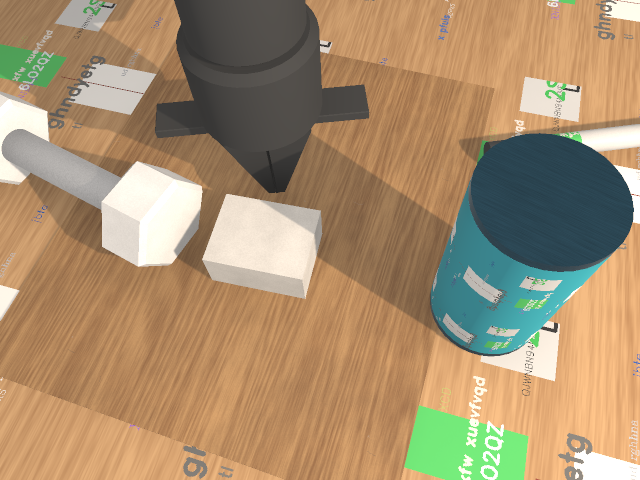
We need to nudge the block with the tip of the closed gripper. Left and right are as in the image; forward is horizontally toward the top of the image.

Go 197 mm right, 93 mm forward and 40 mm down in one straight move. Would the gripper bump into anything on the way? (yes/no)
yes
